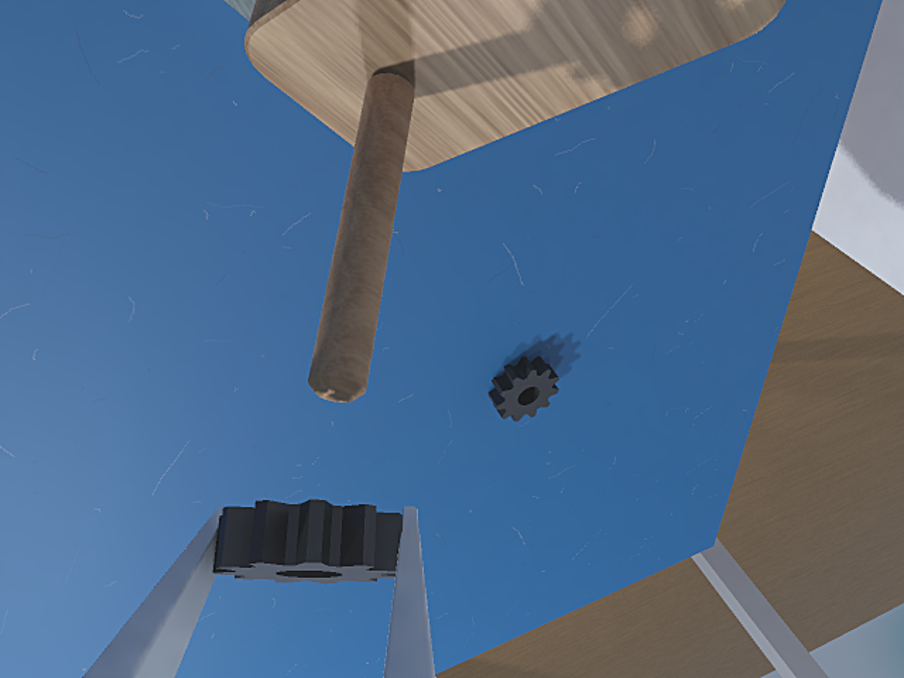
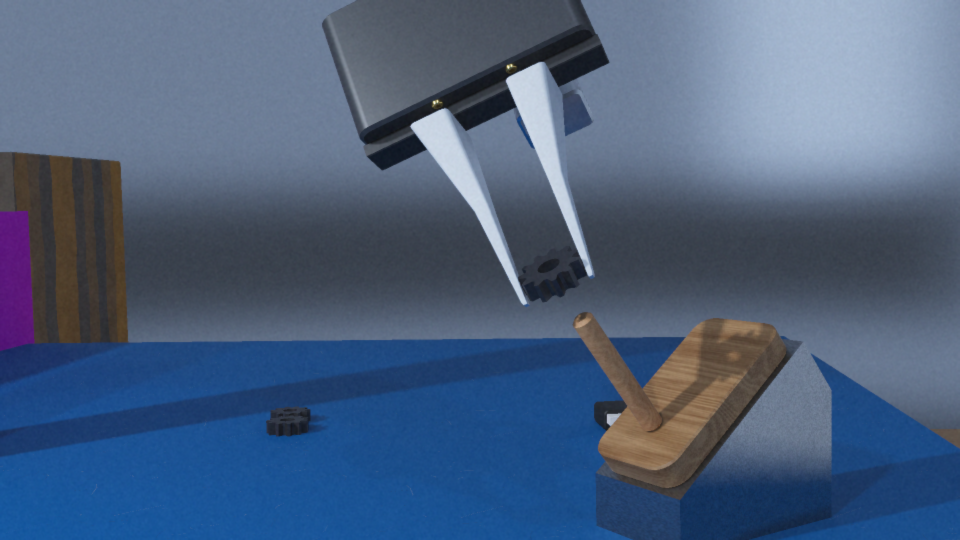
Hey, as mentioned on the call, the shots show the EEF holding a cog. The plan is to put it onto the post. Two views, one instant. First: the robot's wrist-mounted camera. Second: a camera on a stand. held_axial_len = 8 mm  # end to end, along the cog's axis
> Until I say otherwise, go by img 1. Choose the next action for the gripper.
Swing the cog's rear end 6° to the left, pivoting on its leading end. Then push it straight on.
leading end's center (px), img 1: [313, 517]
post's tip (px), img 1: [335, 395]
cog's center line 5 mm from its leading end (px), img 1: [310, 552]
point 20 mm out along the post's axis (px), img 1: [312, 523]
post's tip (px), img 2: [580, 317]
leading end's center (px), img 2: [556, 281]
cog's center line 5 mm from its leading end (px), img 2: [551, 271]
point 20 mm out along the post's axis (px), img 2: [555, 280]
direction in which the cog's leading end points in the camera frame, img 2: [0.44, 0.80, 0.41]
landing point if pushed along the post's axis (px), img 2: [580, 317]
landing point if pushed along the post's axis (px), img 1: [335, 395]
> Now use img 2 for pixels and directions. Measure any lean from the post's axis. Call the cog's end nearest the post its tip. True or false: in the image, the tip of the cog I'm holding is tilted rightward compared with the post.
False
